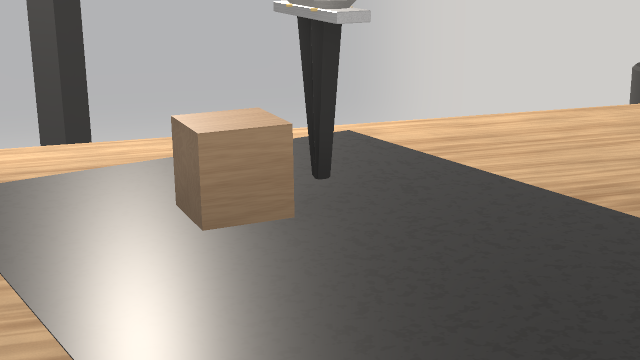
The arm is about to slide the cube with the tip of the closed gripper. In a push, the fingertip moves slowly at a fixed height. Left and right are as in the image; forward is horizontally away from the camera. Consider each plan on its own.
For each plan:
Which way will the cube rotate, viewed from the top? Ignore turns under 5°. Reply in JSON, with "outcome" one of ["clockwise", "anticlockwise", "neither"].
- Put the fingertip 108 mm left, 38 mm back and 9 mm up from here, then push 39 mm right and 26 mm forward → {"outcome": "clockwise"}
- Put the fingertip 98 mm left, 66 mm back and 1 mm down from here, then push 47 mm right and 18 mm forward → {"outcome": "anticlockwise"}
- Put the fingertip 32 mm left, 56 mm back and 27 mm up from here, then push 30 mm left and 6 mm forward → {"outcome": "clockwise"}
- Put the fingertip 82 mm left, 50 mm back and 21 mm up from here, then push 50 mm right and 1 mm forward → {"outcome": "anticlockwise"}
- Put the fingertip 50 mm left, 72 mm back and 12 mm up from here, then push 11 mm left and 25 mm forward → {"outcome": "clockwise"}
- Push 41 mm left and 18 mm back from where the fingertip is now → {"outcome": "neither"}
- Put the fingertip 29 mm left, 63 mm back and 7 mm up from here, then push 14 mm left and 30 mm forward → {"outcome": "neither"}
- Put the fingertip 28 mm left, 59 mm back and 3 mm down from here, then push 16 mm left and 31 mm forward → {"outcome": "neither"}
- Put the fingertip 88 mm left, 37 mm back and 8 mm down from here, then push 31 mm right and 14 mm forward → {"outcome": "neither"}
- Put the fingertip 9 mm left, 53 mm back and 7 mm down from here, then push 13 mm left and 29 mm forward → {"outcome": "anticlockwise"}
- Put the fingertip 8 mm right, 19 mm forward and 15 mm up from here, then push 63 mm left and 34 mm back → {"outcome": "anticlockwise"}
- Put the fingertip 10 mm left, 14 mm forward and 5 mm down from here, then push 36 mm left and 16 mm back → {"outcome": "anticlockwise"}
